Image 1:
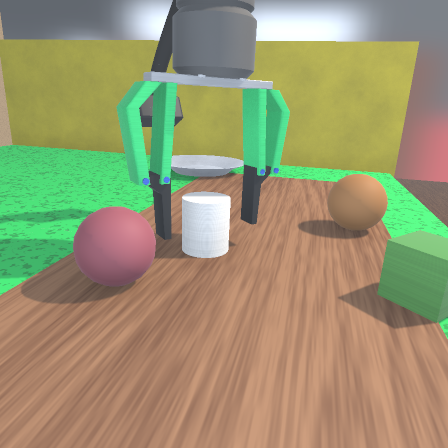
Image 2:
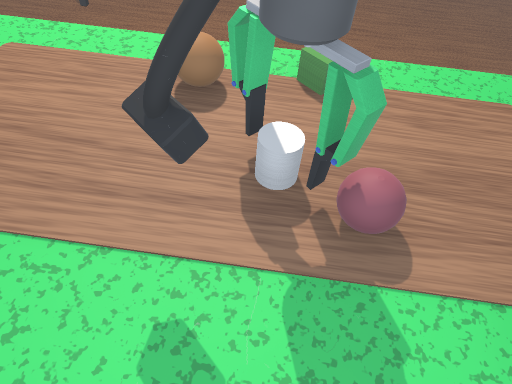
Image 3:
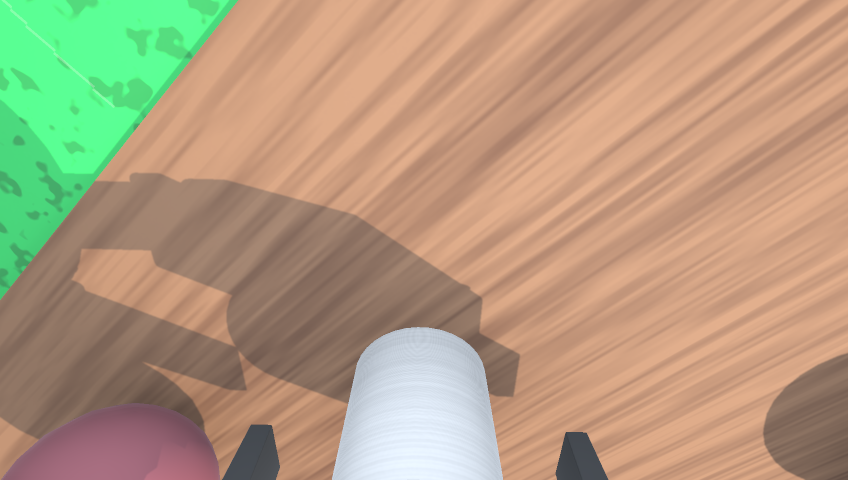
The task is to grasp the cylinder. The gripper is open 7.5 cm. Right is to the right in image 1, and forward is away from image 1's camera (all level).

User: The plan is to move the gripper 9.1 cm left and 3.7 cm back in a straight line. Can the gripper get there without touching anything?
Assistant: No
